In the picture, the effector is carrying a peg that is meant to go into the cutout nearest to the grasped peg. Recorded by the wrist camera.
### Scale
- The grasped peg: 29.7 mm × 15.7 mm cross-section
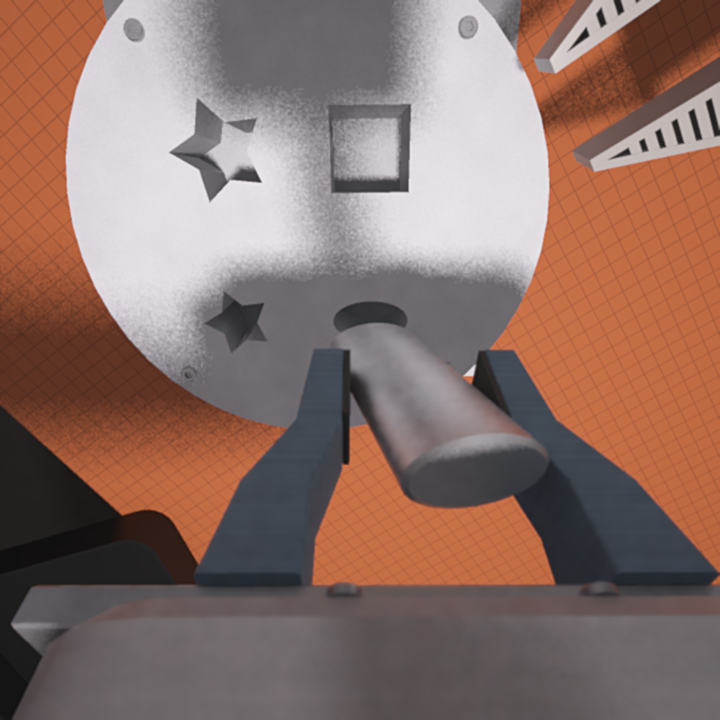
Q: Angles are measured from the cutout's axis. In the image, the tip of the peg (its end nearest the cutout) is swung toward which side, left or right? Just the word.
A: left
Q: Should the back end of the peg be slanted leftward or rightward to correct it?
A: It should be slanted leftward.
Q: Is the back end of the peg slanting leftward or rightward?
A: It slants rightward.
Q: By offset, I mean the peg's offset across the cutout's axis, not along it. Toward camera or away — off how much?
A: 1.8 mm toward the camera.
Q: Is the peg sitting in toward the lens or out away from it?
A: in
